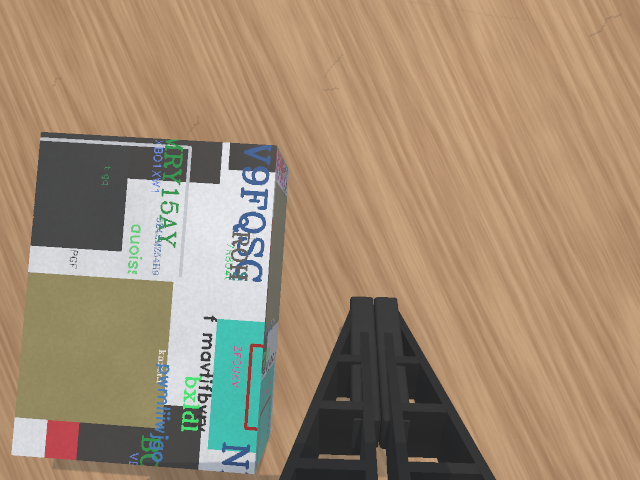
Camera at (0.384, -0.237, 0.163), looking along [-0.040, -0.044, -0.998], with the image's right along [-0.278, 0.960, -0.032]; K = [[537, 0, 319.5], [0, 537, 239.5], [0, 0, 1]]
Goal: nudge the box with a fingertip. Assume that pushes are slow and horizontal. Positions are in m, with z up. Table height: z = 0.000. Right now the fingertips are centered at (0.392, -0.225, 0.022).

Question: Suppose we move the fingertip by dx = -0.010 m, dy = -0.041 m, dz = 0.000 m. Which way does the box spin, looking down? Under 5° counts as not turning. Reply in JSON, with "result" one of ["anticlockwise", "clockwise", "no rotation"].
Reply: {"result": "anticlockwise"}
